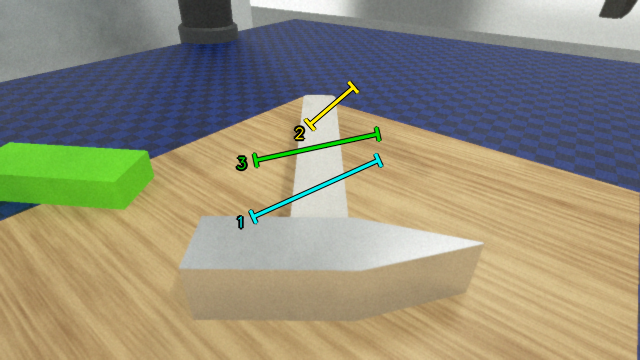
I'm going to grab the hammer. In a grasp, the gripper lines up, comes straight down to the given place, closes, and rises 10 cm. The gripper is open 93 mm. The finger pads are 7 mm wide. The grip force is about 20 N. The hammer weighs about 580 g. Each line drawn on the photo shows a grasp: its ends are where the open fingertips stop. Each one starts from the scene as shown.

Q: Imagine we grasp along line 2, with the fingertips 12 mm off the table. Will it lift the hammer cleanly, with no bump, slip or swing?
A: No

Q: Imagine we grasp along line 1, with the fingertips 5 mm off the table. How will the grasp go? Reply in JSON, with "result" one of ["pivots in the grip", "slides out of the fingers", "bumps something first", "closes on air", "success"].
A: {"result": "pivots in the grip"}
